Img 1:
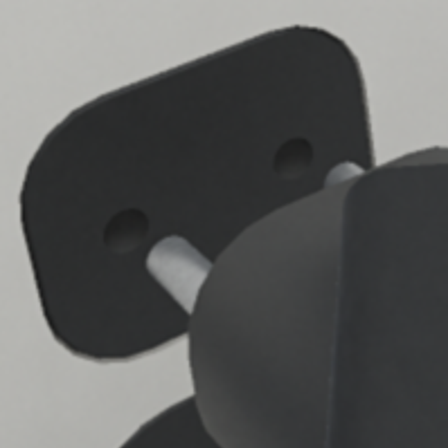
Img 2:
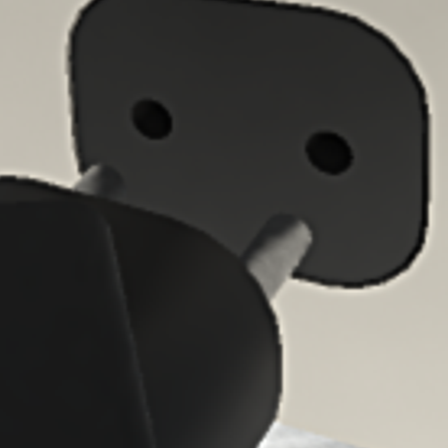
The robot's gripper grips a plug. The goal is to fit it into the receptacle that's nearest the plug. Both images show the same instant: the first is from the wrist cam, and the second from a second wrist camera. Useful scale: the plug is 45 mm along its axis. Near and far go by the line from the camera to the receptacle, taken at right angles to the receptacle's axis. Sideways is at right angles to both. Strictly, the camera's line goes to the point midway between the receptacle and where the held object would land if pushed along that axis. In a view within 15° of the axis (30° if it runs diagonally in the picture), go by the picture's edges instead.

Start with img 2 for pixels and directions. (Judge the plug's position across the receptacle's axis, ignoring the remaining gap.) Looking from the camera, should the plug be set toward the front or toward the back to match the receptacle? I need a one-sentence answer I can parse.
It should be set toward the front.
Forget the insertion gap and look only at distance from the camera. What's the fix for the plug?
Move it toward the camera.
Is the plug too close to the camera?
No.
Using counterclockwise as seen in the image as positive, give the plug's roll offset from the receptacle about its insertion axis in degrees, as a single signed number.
-2
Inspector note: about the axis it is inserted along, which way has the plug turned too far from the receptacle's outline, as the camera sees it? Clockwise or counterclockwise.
clockwise
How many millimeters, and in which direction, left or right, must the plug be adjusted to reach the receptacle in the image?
1.4 mm, left
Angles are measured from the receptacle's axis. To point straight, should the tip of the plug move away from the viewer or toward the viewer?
away
